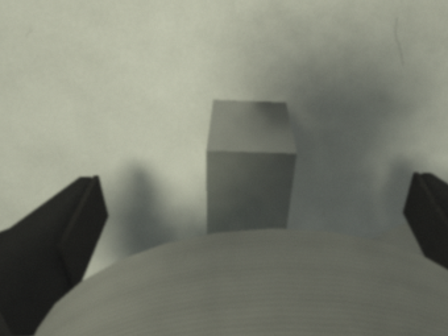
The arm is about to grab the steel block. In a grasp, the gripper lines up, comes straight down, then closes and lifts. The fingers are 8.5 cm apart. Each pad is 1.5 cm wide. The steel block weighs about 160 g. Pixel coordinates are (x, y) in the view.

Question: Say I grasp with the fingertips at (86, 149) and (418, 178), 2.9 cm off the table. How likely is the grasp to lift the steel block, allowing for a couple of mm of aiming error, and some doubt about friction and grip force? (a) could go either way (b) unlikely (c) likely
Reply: a
